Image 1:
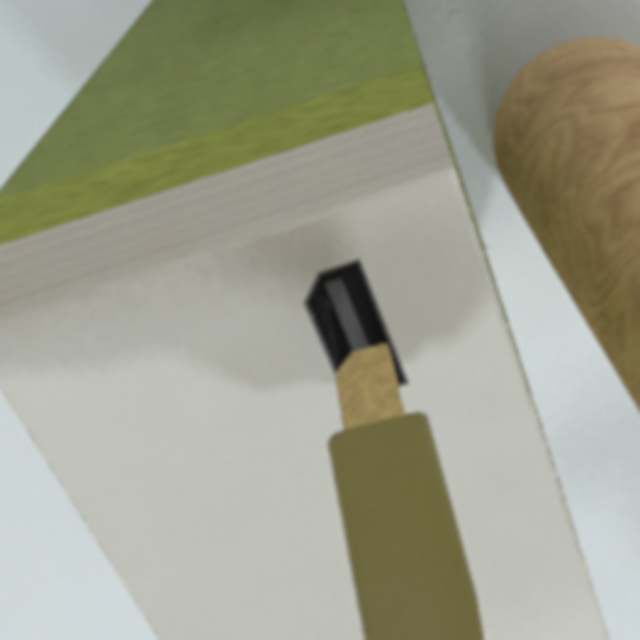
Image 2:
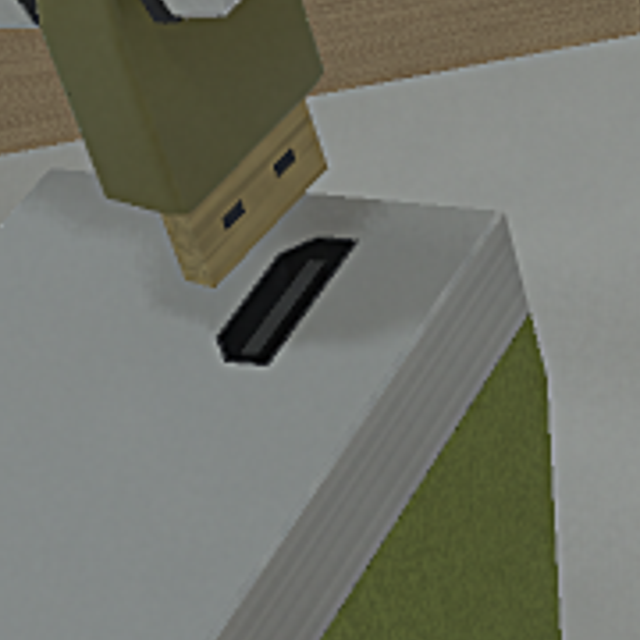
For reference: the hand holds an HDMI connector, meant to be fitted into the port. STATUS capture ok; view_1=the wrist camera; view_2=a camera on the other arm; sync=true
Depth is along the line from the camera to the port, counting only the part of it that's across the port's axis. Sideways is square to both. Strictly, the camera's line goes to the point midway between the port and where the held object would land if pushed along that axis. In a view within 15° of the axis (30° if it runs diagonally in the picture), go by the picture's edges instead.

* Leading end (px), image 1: (368, 408)
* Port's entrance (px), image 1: (353, 334)
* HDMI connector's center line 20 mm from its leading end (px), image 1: (415, 615)
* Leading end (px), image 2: (249, 222)
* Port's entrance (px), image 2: (281, 298)
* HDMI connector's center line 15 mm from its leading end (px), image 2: (197, 75)
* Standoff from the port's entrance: 8.4 mm
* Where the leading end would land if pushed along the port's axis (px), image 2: (274, 306)
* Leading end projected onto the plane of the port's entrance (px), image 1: (356, 341)
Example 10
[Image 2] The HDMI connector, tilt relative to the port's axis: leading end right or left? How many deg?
Right, 1°
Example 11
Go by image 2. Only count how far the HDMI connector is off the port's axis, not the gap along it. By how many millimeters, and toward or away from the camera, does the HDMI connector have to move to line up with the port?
0.7 mm away from the camera.
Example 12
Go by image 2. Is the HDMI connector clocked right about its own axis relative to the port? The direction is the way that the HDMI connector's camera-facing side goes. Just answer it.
No
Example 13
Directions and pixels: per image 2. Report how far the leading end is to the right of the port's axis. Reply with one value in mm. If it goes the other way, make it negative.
-0.6
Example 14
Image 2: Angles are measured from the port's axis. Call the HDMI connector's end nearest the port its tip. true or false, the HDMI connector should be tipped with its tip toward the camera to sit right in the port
true
